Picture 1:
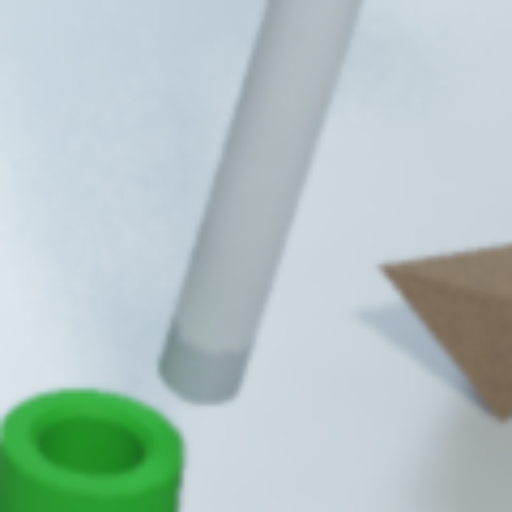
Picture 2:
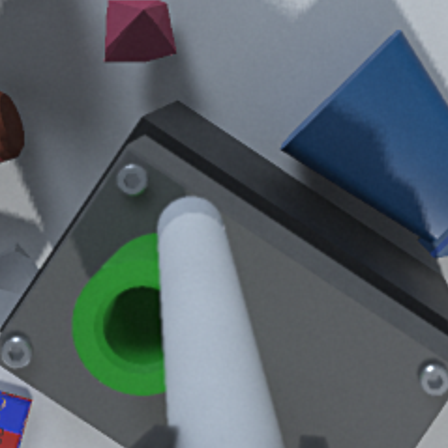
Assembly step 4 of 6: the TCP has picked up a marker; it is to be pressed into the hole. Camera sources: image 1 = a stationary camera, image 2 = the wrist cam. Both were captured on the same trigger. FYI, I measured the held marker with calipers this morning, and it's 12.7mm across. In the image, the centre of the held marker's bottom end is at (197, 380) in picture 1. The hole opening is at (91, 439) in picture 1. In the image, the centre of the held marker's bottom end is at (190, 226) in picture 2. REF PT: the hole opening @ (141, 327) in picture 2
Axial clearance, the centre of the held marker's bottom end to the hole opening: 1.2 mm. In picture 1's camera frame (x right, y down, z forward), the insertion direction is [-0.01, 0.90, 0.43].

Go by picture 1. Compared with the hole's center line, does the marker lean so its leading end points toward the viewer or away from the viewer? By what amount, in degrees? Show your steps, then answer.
If it were straight, the marker would be seen about 57° from end-on
It's seen about 49° from end-on
Its rear end leans 57 - 49 = 8° toward the viewer, so its leading end points away from the viewer
Answer: 8° away

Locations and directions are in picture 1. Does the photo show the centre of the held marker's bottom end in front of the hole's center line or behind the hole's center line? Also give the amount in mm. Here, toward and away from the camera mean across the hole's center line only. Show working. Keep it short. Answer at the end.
Picture 1: leading end at (197, 380), hole at (91, 439)
Picture 2: leading end at (190, 226), hole at (141, 327)
Let g be the gap along the axis, d the offset away from picture 1's camera, and s the offset to the right in picture 1
s ≈ 14.6 mm
In picture 1 it looks 10.6 mm out along the axis: 0.83 g + 0.56 d - 0.01 s = 10.6
In picture 2 it looks -20.9 mm out along the axis: 0.32 g - 0.66 d - 0.68 s = -20.9
Solving: g = 1.3 mm, d = 17.3 mm
Answer: 17.3 mm behind

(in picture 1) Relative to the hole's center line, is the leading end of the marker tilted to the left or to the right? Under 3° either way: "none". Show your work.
Leading end at (197, 380)
50 mm back along its center line: (274, 130)
If it were straight, that would be at (228, 93)
The difference has a component of 49.5 px to the right
At about 7.03 px/mm, that's 49.5 / 7.03 = 7.0 mm
Its rear end leans asin(7.0 / 50) = 8° that way, so its leading end points to the left
Answer: Left

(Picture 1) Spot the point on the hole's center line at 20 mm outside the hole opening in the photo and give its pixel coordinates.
(102, 325)

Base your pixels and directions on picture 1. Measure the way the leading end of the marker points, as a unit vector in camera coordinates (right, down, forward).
[-0.12, 0.81, 0.58]

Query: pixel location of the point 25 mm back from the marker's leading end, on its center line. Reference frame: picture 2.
(197, 269)

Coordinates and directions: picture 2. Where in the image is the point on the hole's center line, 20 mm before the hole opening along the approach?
(121, 359)

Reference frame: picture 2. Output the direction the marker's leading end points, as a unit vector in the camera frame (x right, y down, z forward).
[-0.17, -0.15, 0.97]

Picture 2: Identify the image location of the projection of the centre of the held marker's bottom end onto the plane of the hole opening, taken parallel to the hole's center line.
(191, 225)

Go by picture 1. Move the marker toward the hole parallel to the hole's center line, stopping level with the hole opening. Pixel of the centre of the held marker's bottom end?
(197, 387)

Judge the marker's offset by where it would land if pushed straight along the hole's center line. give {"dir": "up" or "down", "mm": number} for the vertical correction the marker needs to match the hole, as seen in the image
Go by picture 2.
{"dir": "down", "mm": 20.3}

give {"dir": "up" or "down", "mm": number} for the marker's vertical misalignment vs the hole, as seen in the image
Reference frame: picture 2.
{"dir": "up", "mm": 20.3}
